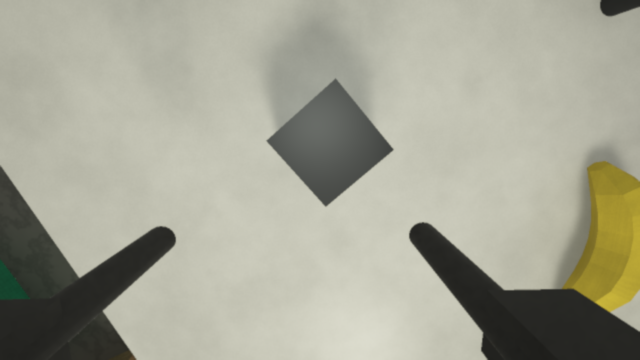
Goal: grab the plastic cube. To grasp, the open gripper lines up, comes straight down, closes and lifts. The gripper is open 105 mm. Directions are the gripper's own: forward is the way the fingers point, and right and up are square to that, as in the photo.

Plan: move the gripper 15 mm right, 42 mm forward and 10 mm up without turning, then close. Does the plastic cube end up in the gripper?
No
